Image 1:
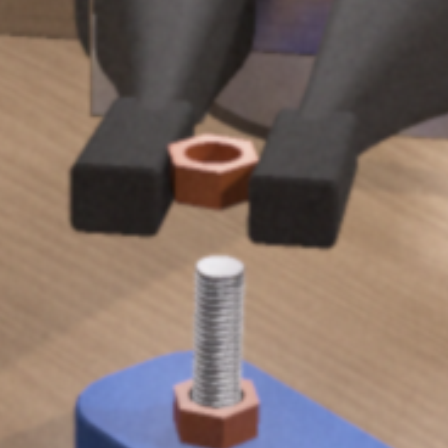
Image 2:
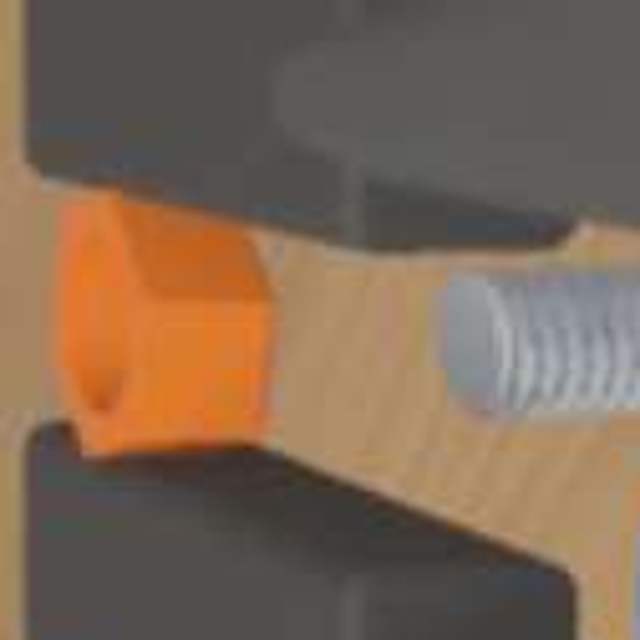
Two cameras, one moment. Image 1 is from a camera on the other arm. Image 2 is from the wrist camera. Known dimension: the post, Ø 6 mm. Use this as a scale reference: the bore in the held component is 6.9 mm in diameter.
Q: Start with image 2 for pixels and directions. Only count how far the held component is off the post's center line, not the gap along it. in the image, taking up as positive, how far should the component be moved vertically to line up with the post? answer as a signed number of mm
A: -1 mm
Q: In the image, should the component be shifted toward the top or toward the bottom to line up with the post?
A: Toward the bottom
